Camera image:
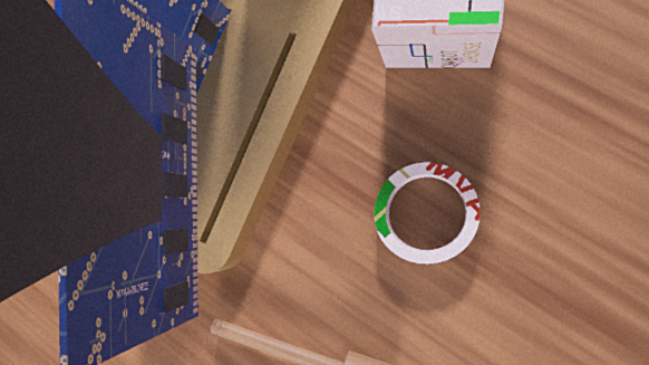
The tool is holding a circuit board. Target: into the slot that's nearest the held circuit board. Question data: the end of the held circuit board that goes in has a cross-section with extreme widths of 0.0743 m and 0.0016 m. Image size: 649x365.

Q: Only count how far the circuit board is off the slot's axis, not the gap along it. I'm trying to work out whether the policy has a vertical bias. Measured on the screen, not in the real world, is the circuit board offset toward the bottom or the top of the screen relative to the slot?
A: Bottom
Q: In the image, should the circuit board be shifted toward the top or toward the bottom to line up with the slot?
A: Toward the top
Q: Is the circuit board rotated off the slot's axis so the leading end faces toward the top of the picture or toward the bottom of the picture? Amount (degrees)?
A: 0 deg
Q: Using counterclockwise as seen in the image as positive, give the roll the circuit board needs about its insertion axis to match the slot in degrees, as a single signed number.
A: -25
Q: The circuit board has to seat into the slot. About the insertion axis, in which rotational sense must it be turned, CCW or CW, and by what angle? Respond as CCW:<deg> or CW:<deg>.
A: CW:25
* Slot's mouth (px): (246, 140)
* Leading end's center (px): (194, 183)
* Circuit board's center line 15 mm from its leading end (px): (174, 181)
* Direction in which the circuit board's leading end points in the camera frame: [0.29, -0.03, 0.96]
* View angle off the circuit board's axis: 21 deg
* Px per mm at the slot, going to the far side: 2.8
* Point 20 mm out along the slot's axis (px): (226, 132)
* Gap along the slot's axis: 34.9 mm
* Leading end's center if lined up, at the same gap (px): (207, 124)
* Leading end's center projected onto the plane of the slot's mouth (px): (235, 190)
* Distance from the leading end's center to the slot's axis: 16.8 mm
